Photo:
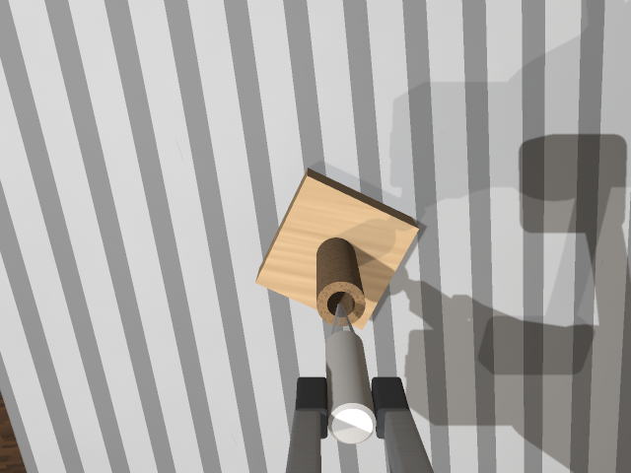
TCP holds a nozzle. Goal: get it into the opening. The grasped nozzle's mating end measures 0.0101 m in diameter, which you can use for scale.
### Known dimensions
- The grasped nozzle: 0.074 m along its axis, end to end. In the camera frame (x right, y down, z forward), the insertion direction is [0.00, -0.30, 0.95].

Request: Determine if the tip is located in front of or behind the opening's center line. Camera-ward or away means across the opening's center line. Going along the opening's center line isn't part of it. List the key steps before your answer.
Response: Tip at (340, 305), opening at (341, 304)
Gap along the axis ≈ 7.9 mm
Pushed straight in, it lands at (339, 297)
Its miss has a component of 7.2 px toward the viewer
Scale that way ≈ 2.33 px/mm
Offset = 7.2 / 2.33 = 3.1 mm
So: in front
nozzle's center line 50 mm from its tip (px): (347, 376)
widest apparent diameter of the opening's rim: 28 px
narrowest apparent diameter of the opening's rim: 26 px
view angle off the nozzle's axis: 24°
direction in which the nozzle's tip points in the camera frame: [0.00, -0.30, 0.95]
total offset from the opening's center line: 3.1 mm
